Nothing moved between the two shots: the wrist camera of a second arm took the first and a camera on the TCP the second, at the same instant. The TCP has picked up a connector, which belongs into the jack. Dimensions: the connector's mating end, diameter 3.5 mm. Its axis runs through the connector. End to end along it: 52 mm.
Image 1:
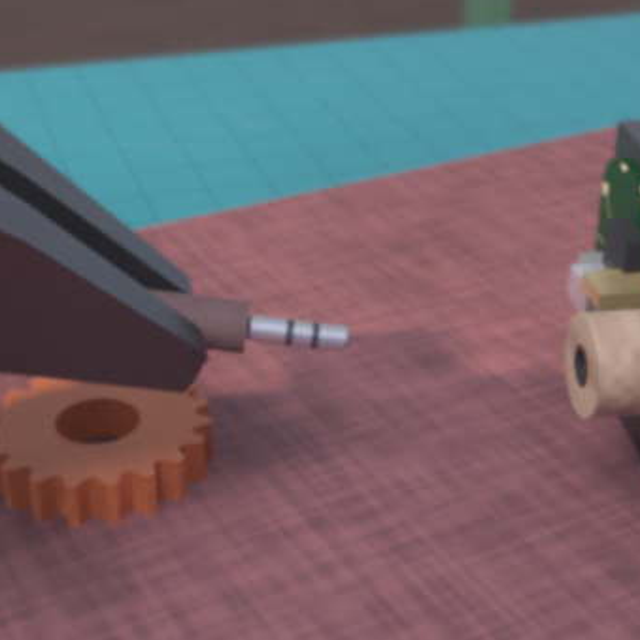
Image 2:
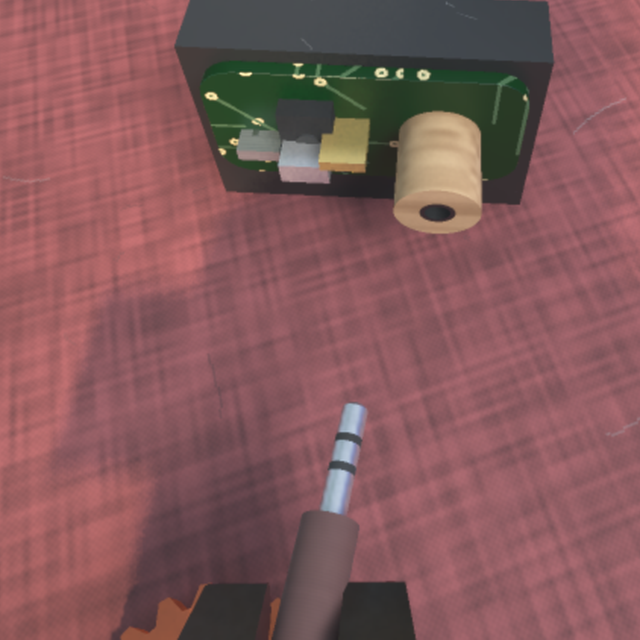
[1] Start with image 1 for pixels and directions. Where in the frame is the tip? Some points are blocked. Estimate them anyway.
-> (348, 339)
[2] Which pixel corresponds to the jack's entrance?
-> (581, 366)
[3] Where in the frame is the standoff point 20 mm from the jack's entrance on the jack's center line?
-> (434, 376)
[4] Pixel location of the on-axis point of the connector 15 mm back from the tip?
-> (239, 326)
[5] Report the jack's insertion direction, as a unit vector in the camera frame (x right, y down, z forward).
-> [0.99, -0.07, 0.14]
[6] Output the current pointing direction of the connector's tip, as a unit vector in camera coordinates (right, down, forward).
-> [0.99, 0.12, 0.12]
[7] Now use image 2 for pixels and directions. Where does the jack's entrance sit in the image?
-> (437, 213)
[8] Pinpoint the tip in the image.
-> (356, 405)
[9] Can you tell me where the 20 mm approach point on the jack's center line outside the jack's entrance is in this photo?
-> (433, 337)
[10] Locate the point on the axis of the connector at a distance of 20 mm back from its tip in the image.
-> (317, 579)
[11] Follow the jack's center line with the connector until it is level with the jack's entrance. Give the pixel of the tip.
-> (374, 208)
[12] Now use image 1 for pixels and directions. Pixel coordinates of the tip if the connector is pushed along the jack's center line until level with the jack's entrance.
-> (559, 325)
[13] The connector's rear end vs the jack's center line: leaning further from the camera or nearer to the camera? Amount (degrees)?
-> Further, 2°
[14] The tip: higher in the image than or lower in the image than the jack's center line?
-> Higher
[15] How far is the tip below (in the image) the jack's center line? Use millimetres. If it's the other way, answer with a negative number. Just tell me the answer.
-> -5.7
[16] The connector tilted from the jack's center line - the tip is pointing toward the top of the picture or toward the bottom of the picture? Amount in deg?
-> Down, 10°
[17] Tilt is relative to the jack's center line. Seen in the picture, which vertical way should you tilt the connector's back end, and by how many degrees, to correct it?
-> Down, 10°
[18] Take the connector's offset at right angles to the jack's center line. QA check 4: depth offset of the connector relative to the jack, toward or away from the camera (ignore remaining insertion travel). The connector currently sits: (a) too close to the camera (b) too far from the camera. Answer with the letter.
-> b
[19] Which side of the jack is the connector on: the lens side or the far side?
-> the far side
